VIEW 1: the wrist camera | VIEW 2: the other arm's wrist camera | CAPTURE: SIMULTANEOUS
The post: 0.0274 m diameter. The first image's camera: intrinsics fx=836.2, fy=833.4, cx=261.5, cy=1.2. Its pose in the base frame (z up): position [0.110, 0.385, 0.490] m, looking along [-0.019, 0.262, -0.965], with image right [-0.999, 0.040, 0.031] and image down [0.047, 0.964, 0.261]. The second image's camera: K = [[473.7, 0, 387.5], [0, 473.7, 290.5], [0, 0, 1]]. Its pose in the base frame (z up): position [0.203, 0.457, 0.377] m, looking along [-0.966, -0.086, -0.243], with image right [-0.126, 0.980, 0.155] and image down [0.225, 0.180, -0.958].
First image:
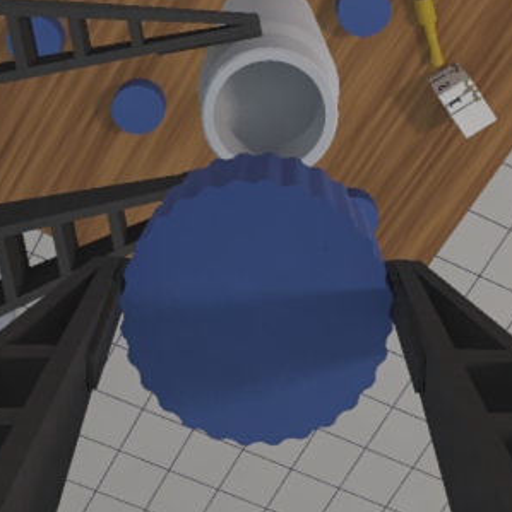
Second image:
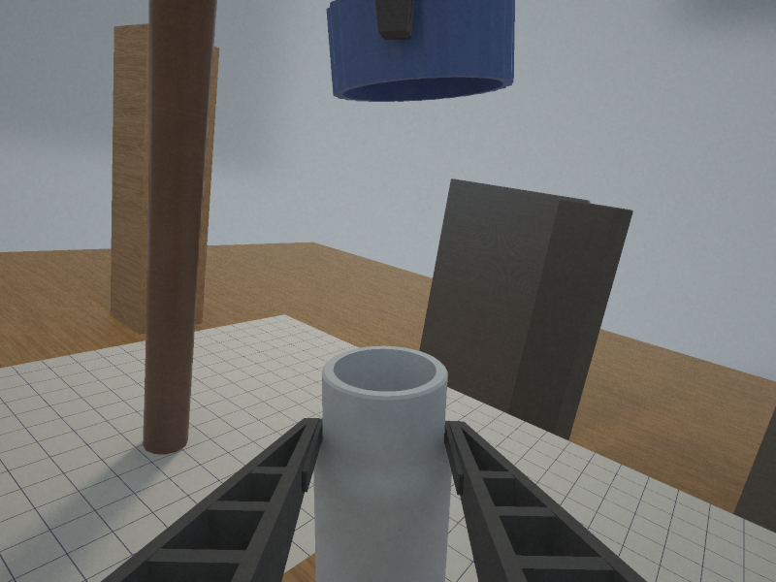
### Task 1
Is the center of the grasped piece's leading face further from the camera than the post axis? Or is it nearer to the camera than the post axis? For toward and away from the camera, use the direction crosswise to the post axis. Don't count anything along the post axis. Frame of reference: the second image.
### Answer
nearer
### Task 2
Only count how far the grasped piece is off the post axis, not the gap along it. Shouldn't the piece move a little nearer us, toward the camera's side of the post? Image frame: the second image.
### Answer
No
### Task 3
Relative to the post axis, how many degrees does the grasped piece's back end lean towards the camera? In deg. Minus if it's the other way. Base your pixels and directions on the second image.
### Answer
1
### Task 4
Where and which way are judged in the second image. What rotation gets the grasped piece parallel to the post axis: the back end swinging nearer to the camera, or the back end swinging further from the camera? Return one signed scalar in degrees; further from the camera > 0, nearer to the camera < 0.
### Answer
1
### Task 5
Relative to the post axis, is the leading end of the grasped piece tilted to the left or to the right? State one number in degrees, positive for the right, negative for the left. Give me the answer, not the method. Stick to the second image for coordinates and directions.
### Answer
4
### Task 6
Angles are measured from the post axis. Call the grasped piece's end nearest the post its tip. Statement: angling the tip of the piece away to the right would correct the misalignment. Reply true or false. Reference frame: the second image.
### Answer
false
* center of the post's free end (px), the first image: [269, 115]
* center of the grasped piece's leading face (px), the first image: [259, 270]
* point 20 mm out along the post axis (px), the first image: [270, 145]
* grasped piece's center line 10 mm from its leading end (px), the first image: [256, 302]
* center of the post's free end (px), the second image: [384, 367]
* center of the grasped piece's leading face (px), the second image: [421, 90]
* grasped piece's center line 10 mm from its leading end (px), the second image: [420, 30]
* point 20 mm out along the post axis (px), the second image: [386, 278]
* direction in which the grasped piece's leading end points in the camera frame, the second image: [0.05, 0.96, 0.27]
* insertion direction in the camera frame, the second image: [-0.02, 0.97, 0.25]
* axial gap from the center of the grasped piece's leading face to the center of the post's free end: 56.0 mm
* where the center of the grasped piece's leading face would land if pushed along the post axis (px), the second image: [411, 374]
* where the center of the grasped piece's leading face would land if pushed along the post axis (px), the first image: [260, 144]
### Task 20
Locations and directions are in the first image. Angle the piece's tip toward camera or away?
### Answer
toward
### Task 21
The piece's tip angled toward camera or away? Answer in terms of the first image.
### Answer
away
